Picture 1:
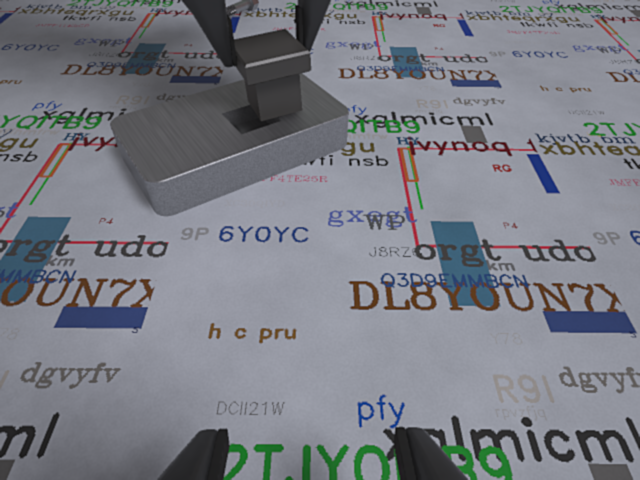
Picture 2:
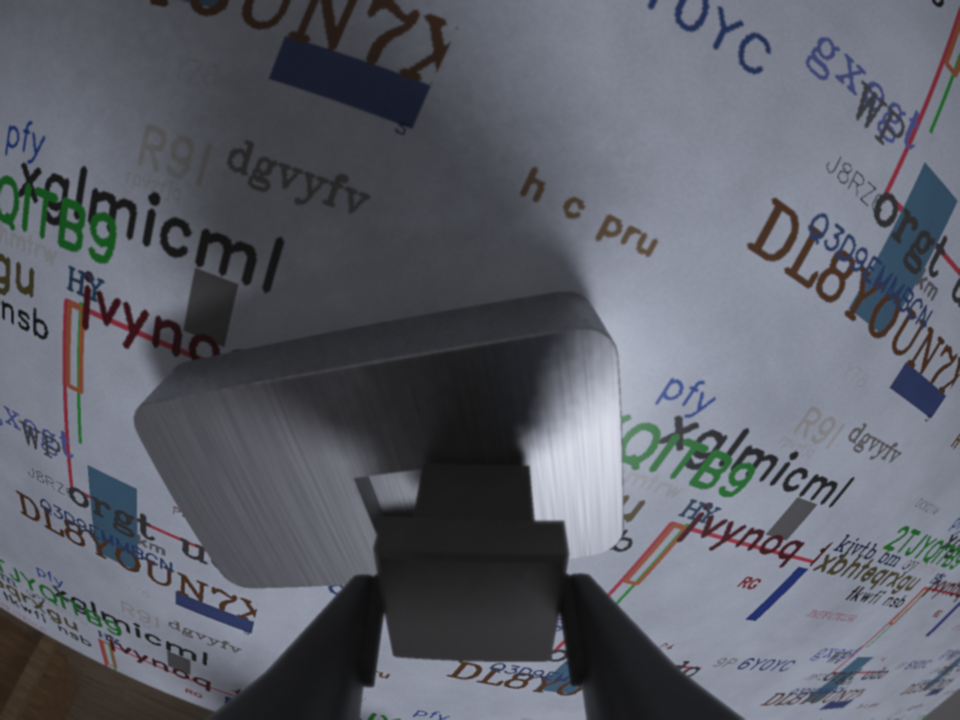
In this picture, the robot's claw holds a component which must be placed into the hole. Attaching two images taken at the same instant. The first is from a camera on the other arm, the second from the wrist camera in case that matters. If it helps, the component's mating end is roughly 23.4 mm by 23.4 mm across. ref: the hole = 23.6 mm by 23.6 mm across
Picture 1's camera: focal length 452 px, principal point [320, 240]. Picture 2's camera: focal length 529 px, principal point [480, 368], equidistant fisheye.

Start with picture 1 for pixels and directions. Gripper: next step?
Tilt the component's tail end 3° right, pivoting on its leading end. Roll it 10° counterclockwise, as seen from its tail end. Shift the component 13.1 mm left and 7.1 mm towards the camera. Then slide it straight in.
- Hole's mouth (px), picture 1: [251, 117]
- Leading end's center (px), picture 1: [274, 105]
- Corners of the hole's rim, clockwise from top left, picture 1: [221, 113], [260, 101], [281, 120], [241, 134]
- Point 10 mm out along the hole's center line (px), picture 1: [249, 100]
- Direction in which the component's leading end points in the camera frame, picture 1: [0.04, 0.69, 0.72]
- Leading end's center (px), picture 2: [476, 505]
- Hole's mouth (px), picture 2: [415, 509]
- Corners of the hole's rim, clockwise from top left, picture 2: [353, 478], [453, 464], [472, 537], [382, 547]
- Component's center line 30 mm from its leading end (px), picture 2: [471, 605]
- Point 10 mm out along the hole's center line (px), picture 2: [411, 539]
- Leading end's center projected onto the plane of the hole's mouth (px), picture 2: [476, 499]
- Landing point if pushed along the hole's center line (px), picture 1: [274, 108]
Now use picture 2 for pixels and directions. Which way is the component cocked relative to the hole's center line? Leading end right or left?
Right
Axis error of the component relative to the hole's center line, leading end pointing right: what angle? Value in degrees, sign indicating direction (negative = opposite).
3
